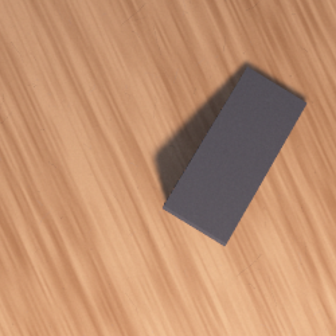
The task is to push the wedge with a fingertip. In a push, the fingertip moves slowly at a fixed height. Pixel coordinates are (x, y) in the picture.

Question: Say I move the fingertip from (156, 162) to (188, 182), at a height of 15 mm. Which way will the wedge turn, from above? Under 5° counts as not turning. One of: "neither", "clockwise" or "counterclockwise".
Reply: counterclockwise

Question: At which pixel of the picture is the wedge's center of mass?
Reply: (225, 171)
